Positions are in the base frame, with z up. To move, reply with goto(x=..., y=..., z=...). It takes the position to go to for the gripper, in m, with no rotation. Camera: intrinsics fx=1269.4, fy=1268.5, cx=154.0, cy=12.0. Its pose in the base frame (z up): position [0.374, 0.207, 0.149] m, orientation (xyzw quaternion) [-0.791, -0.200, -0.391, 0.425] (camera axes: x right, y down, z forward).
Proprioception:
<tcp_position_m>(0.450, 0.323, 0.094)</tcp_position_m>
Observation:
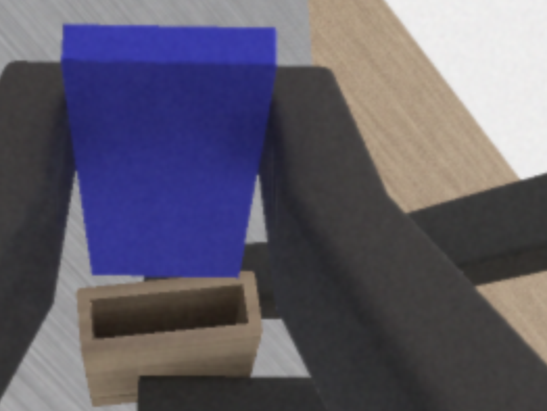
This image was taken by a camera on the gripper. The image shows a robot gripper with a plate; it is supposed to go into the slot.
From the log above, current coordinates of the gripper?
(0.450, 0.323, 0.094)
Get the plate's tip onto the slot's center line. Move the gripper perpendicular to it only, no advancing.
goto(x=0.452, y=0.318, z=0.093)
